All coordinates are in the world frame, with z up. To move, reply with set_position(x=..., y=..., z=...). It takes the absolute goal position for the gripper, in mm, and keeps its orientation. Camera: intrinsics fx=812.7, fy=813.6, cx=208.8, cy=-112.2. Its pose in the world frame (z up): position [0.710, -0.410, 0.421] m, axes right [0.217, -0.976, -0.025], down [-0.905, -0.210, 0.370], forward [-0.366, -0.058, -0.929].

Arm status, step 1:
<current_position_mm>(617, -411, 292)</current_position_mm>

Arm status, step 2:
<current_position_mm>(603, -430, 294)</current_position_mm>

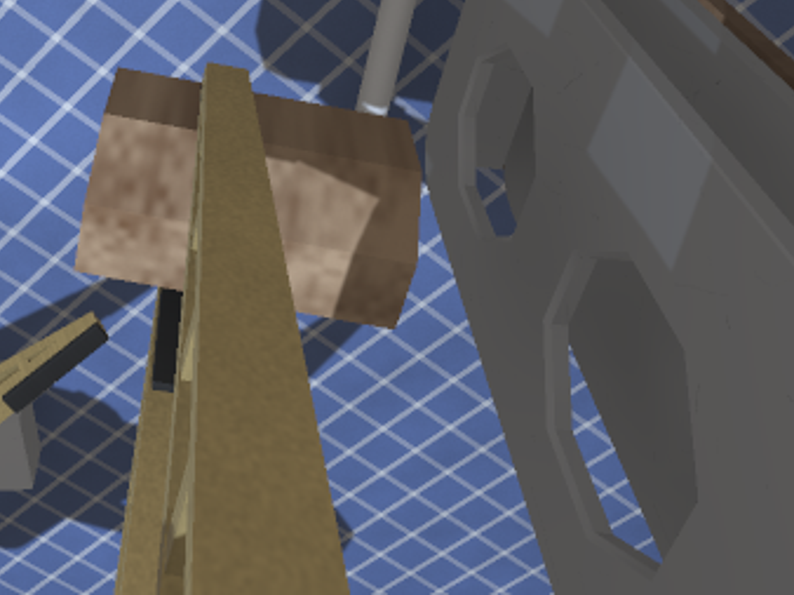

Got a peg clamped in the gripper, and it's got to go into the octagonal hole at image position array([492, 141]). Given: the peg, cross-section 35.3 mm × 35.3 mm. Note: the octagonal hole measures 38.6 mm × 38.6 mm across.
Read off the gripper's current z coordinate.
294 mm
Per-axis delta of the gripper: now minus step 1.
(-14, -19, 2)
